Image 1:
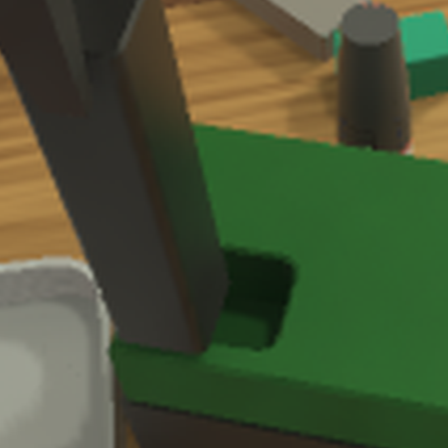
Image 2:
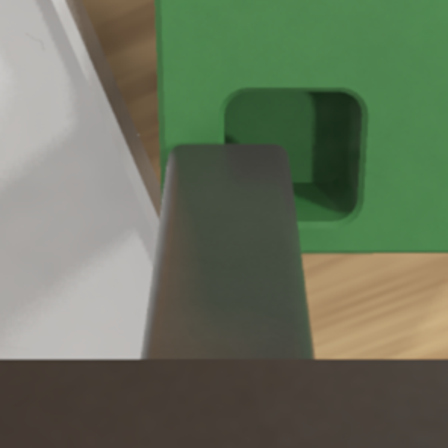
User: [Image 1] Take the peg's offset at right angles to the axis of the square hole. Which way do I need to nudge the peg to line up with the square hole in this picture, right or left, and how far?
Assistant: Right, 13 mm
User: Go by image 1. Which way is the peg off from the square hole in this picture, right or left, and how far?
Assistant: Left, 13 mm
